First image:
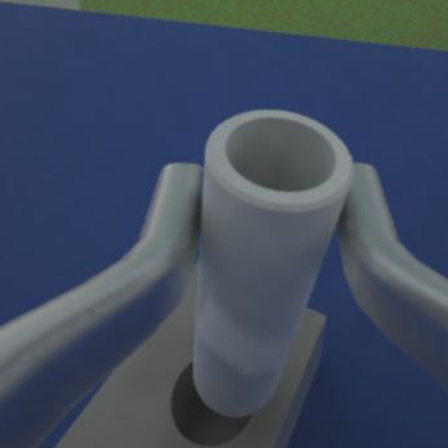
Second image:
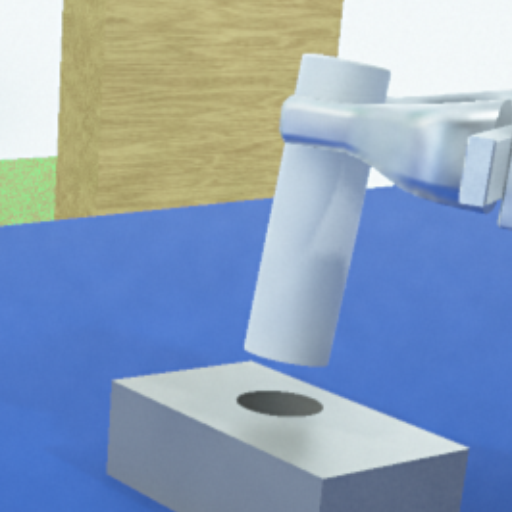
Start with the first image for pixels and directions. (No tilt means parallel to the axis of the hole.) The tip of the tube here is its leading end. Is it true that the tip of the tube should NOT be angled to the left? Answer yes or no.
yes

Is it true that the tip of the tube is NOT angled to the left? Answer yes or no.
no

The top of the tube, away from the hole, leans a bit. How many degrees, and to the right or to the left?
6.9° to the right

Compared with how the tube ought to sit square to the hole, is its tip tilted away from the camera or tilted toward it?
Away from the camera

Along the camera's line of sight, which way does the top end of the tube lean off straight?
Toward the camera

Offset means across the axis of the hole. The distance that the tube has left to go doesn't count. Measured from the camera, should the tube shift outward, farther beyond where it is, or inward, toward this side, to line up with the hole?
Inward

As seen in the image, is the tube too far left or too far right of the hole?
Too far right
